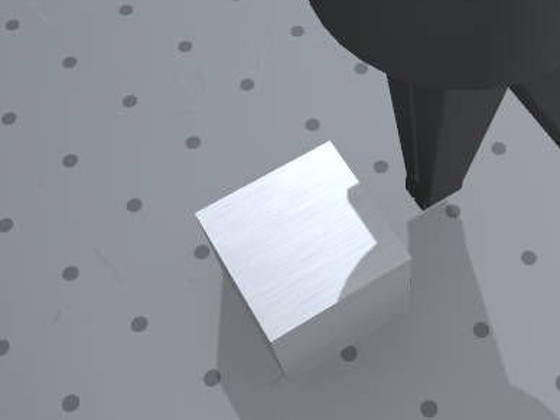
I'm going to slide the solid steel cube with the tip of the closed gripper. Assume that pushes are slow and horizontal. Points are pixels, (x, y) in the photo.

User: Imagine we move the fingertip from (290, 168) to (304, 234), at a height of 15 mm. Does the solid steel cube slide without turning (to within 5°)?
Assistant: Yes
